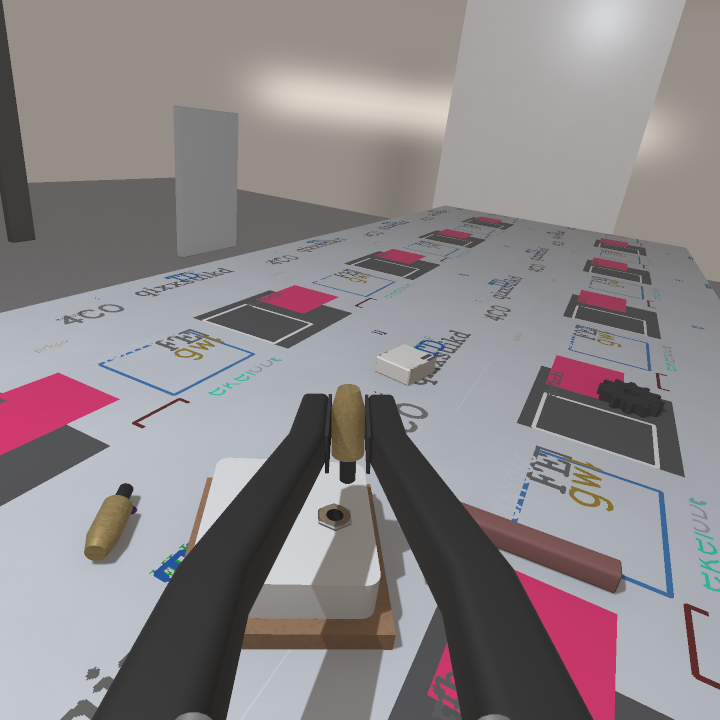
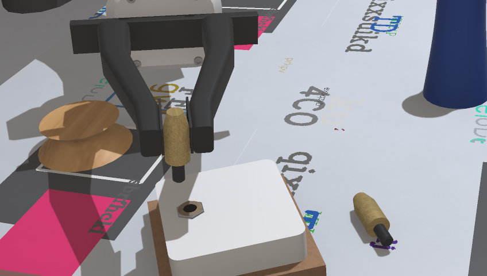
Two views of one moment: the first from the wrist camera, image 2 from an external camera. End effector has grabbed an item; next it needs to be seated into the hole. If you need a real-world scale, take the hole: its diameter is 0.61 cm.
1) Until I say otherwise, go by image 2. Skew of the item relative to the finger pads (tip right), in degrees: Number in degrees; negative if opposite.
0.0
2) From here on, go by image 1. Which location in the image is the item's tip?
[347, 480]
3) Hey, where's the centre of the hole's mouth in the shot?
[334, 515]
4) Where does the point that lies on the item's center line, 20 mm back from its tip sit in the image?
[348, 428]
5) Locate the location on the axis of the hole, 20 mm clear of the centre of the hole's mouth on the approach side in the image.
[340, 468]
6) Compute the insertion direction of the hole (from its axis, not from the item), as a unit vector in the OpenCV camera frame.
[-0.11, 0.91, 0.40]
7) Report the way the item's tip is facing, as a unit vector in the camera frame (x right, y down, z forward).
[-0.02, 0.93, 0.37]
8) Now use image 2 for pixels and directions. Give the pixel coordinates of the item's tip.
[178, 180]
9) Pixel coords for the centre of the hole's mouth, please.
[190, 208]
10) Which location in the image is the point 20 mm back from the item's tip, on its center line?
[176, 141]
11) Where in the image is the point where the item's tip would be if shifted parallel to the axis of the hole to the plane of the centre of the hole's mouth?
[183, 208]
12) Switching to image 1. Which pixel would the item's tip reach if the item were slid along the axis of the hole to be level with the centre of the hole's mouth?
[342, 516]
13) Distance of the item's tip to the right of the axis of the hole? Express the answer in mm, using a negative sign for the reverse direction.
2.8
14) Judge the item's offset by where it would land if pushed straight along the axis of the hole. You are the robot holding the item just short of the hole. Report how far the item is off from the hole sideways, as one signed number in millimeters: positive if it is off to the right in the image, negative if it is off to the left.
+2.8 mm
